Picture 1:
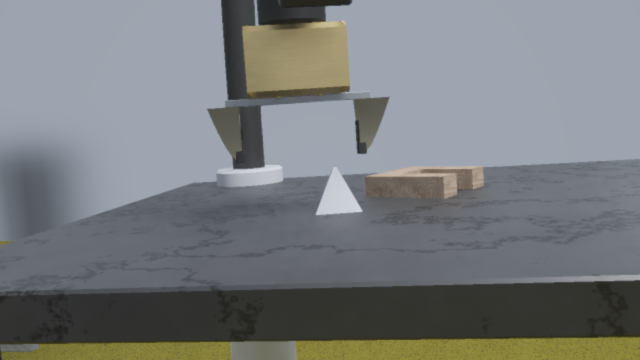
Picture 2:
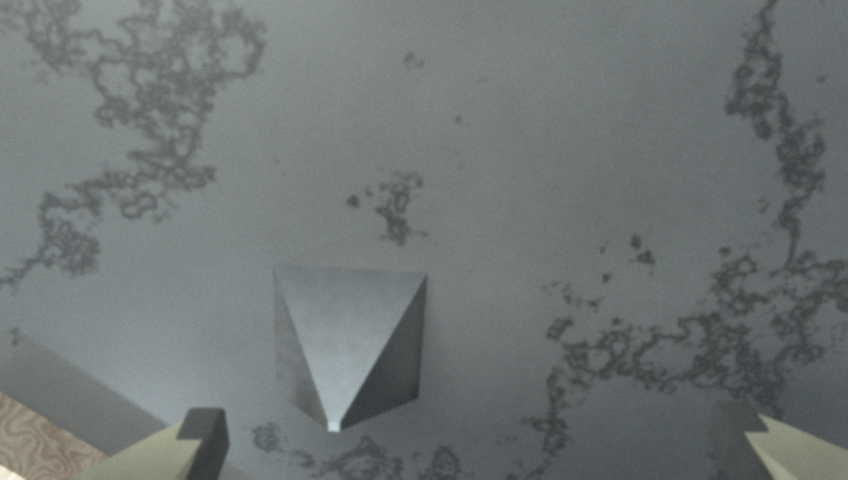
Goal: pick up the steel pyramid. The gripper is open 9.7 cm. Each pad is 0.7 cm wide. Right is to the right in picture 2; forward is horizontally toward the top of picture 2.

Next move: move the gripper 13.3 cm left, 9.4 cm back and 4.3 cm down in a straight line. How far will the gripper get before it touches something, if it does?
About 13.6 cm
